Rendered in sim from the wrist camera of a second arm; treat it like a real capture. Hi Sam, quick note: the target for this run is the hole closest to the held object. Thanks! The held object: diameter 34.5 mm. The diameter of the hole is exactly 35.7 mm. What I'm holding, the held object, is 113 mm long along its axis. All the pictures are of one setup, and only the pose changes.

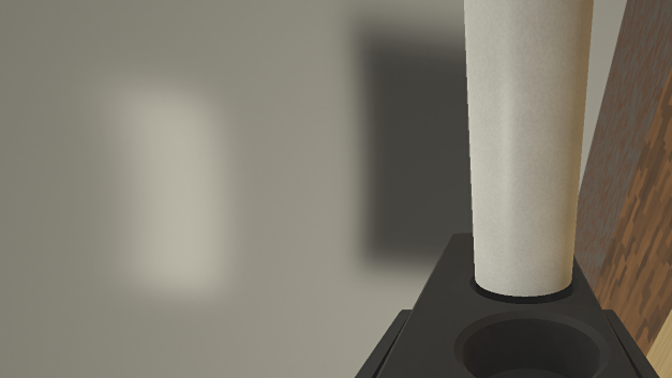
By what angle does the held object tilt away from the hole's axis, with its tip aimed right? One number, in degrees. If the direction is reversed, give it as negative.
0
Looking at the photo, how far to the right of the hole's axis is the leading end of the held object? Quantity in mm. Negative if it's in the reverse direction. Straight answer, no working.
-0.4
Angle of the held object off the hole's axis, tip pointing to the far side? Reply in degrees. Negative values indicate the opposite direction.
0
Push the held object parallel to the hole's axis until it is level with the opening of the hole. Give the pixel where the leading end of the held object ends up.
(523, 281)

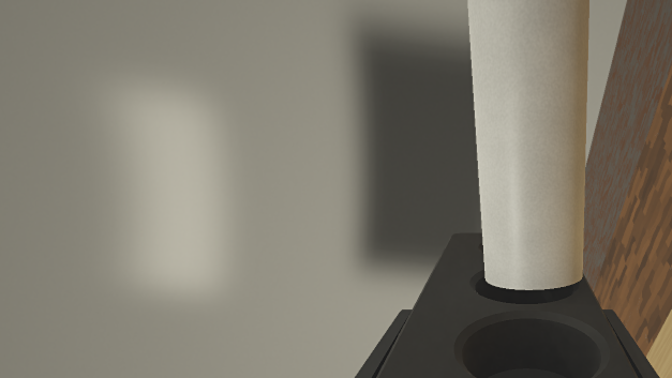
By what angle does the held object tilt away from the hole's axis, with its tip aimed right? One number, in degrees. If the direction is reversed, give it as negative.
+3
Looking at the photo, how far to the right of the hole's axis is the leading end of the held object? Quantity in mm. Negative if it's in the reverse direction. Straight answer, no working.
+3.2
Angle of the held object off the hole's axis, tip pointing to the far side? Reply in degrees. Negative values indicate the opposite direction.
-6
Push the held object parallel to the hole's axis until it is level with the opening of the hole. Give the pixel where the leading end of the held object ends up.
(533, 281)

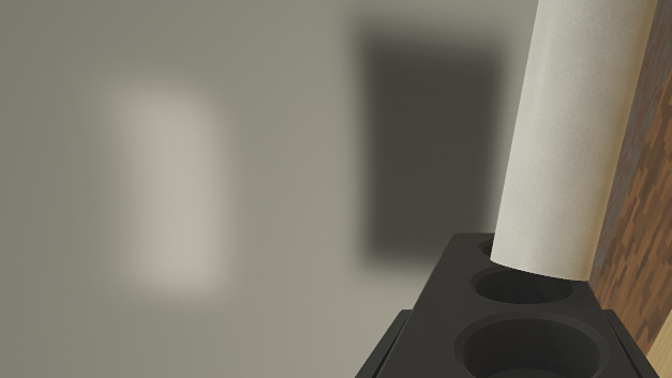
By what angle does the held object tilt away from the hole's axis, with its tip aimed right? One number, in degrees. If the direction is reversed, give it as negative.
-10
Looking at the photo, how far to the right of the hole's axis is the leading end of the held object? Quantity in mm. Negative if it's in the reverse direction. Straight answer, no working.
+5.2
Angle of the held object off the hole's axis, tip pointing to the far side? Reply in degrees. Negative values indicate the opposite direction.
-14
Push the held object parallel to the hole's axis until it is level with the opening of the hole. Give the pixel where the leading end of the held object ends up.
(538, 284)

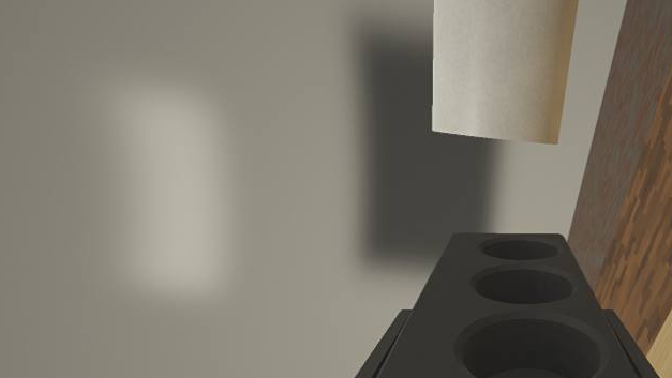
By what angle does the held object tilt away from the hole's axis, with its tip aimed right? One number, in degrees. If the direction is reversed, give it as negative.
-6
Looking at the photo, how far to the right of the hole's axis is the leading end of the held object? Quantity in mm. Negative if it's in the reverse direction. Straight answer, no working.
-9.1
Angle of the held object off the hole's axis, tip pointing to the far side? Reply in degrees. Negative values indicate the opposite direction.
0
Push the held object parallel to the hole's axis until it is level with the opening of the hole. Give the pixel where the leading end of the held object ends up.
(497, 294)

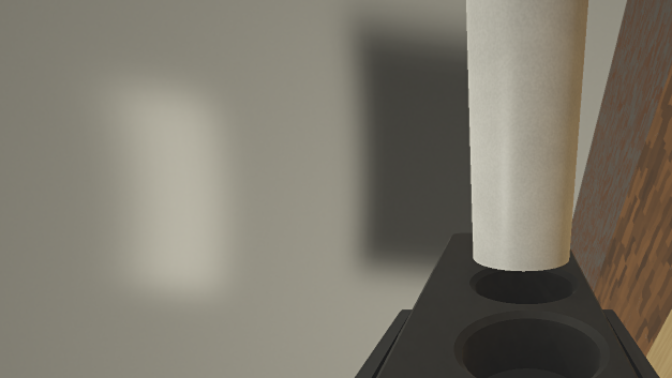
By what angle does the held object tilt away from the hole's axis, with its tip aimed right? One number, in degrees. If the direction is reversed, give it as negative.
0
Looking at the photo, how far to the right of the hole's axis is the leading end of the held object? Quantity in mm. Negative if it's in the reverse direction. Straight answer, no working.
-1.3
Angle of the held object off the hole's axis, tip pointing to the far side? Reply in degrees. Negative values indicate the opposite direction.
-3
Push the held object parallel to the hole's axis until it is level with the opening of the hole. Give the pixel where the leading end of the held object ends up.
(520, 277)

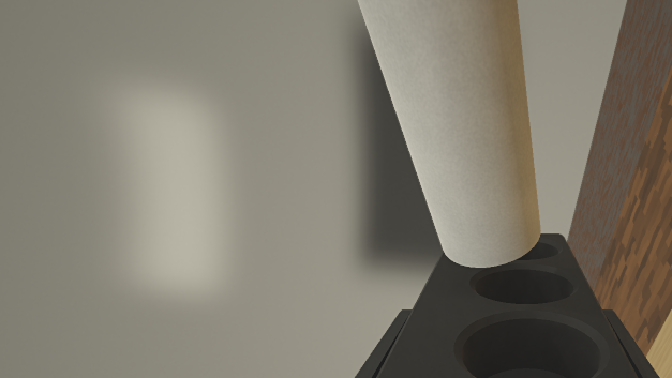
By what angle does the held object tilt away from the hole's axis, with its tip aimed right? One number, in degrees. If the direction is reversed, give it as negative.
+9
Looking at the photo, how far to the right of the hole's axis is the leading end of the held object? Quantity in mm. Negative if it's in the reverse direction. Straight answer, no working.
-11.7
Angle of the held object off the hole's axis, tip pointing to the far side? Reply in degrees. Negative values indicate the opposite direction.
+20
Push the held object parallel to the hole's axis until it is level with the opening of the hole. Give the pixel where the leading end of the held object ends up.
(491, 279)

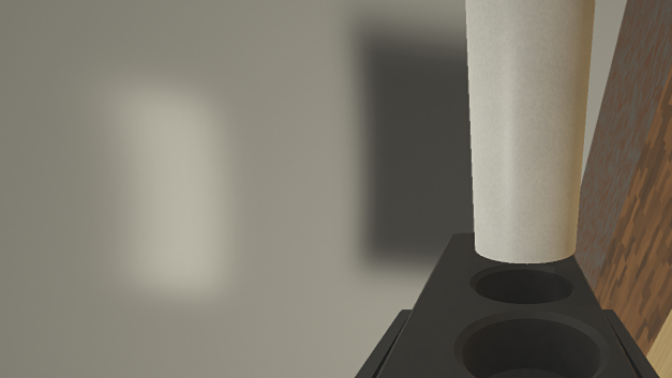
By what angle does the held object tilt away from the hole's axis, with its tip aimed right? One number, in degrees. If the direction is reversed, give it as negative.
0
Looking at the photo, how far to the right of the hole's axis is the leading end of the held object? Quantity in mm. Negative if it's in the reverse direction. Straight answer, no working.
0.0
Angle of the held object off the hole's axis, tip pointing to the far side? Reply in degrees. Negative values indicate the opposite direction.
0
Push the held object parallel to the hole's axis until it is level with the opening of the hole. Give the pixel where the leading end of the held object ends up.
(524, 281)

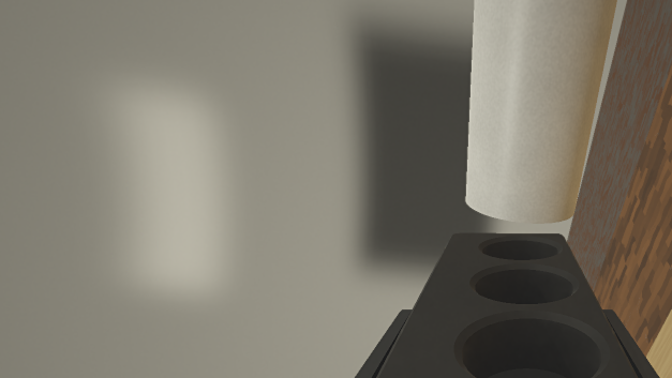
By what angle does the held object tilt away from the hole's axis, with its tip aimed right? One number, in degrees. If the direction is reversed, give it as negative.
-6
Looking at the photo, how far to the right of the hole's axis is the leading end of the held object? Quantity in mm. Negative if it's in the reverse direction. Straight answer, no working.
-1.8
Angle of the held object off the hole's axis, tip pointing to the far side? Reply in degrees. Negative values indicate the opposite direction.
+6
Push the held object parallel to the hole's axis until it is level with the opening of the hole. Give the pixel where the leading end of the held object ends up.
(519, 286)
